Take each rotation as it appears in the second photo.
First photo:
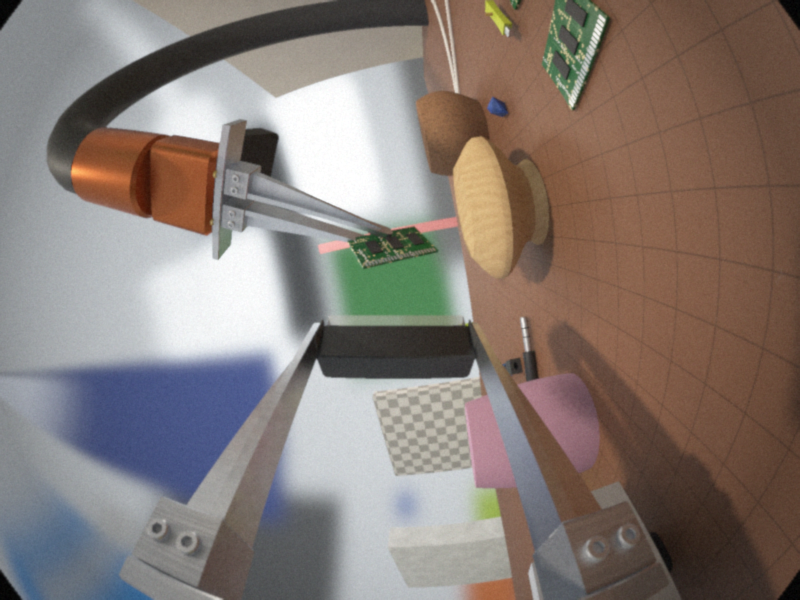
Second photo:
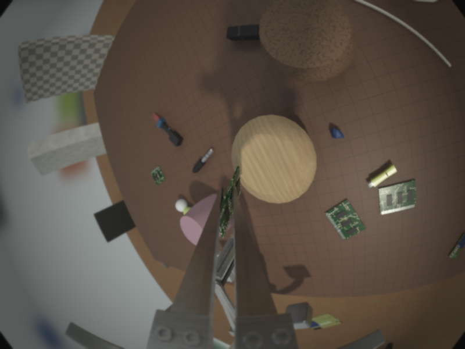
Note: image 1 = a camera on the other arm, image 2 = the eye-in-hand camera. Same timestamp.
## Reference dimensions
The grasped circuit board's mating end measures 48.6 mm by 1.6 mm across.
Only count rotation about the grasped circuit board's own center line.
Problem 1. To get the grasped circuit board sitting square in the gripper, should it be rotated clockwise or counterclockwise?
counterclockwise
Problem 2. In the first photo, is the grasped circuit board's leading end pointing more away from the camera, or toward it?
toward
